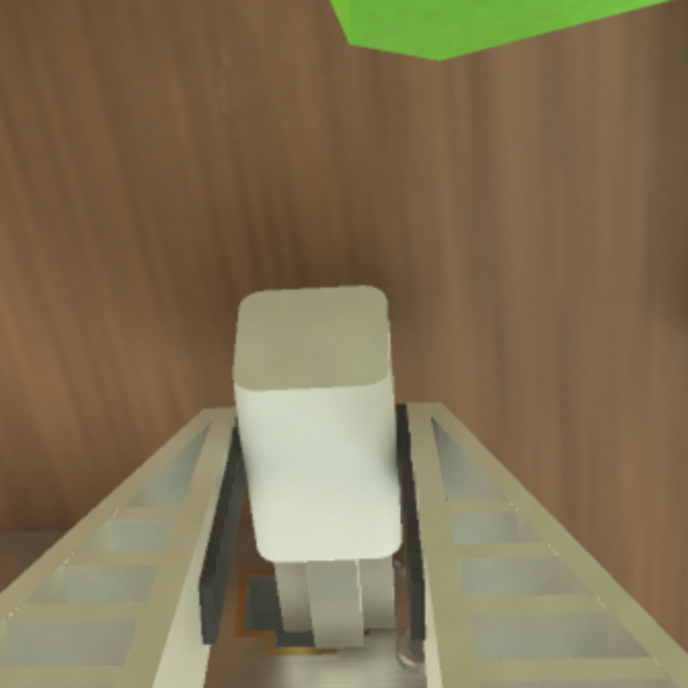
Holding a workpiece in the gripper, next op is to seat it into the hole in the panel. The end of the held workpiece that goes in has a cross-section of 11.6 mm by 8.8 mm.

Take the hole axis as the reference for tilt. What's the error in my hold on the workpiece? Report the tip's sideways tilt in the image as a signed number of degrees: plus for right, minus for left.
2°

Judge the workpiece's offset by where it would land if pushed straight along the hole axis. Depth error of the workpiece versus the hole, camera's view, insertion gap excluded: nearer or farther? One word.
nearer

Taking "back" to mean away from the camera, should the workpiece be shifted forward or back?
back

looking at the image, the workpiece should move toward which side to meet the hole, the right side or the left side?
the left side

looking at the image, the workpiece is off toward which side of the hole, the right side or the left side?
the right side

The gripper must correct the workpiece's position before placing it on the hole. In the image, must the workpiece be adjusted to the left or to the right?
To the left
